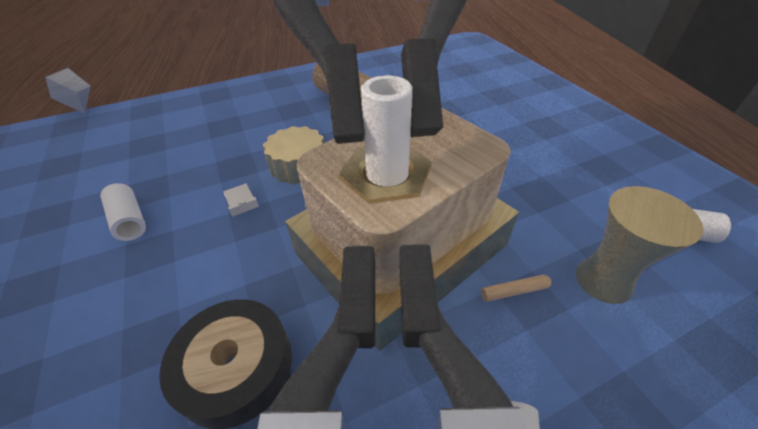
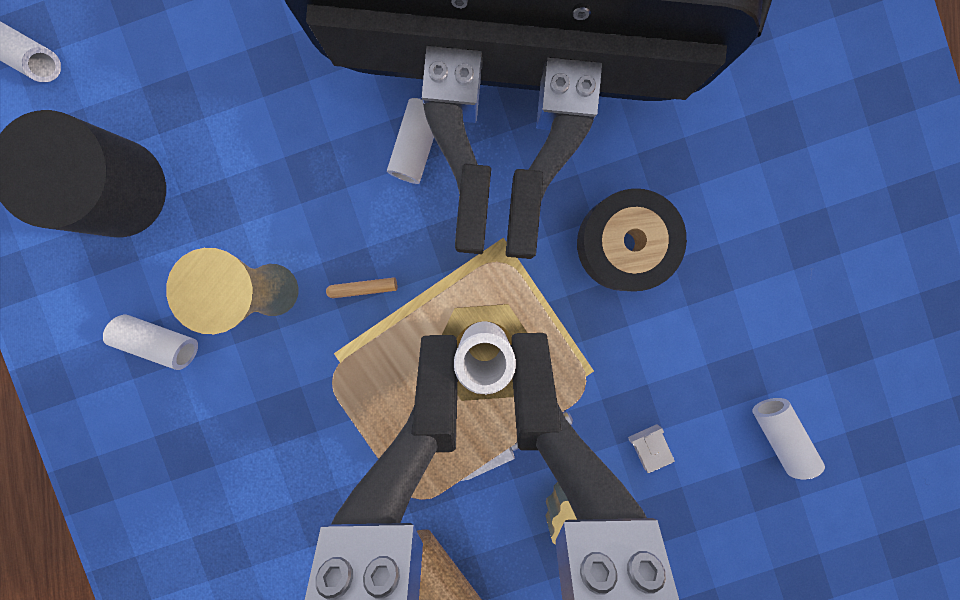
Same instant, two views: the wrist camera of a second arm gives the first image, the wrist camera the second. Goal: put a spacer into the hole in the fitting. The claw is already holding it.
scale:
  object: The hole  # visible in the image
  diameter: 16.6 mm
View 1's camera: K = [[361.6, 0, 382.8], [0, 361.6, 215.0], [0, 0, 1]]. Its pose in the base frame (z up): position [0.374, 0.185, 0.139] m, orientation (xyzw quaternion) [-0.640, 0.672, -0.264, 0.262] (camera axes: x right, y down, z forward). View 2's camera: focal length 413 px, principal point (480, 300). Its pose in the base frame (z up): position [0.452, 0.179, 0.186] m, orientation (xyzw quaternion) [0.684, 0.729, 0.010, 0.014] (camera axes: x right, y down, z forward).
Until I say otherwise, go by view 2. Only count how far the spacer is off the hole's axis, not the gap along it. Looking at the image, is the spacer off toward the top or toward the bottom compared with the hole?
It's off toward the top of the image.
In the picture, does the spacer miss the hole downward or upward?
It misses upward in the picture.
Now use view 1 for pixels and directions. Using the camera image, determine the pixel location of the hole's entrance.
(386, 168)
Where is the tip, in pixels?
(387, 172)
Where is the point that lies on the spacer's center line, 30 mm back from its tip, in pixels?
(386, 90)
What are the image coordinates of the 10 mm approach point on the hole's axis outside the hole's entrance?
(385, 144)
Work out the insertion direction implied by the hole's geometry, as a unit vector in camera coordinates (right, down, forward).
[0.01, 0.69, 0.72]
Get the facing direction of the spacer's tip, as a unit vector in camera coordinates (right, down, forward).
[0.01, 0.69, 0.72]
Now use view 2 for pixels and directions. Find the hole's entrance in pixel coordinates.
(484, 352)
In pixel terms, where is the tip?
(484, 344)
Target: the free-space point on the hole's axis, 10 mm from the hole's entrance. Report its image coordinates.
(485, 358)
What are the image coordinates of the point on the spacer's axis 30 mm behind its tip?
(484, 363)
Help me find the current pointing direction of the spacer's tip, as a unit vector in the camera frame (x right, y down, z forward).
[0.01, -0.03, 1.00]
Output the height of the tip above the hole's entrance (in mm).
0.2 mm
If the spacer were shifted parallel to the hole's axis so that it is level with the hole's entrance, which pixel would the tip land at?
(484, 344)
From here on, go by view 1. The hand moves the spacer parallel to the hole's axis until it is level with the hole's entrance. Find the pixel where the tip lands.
(387, 172)
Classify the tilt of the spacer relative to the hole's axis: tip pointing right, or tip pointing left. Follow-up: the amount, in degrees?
0 degrees
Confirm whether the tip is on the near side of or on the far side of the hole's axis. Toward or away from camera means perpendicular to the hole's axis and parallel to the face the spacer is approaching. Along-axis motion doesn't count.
Near side
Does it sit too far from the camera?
No.
